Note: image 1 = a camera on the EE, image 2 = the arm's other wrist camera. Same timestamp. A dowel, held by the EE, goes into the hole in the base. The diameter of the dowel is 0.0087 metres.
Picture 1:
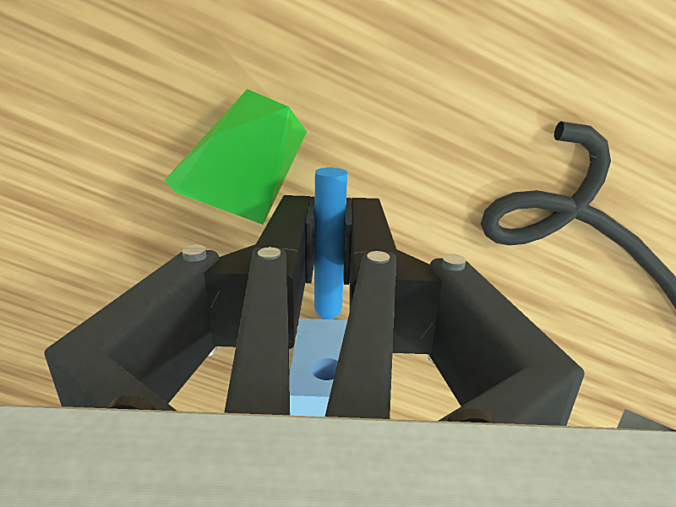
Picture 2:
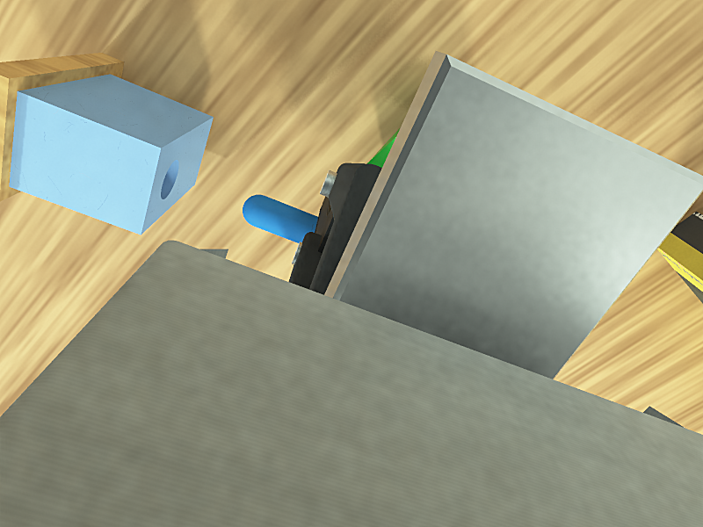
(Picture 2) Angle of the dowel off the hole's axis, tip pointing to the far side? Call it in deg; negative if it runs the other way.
0
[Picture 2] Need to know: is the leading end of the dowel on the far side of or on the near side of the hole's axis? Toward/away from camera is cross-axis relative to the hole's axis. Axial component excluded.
far side
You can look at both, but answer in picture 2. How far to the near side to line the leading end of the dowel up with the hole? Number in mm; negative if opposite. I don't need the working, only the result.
1.9
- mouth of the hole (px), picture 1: x=326, y=368
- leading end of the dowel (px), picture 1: x=328, y=317
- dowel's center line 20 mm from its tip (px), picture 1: x=329, y=260
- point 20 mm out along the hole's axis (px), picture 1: x=327, y=318
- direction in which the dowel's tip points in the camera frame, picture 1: [-0.03, 0.89, 0.45]
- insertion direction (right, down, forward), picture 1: [-0.03, 0.89, 0.45]
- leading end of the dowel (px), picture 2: x=243, y=204
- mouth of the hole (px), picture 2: x=170, y=179
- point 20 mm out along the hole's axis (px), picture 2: x=245, y=209
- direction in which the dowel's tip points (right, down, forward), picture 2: [-0.92, -0.35, -0.15]
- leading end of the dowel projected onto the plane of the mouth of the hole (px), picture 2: x=173, y=177
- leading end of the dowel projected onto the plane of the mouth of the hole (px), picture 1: x=327, y=364
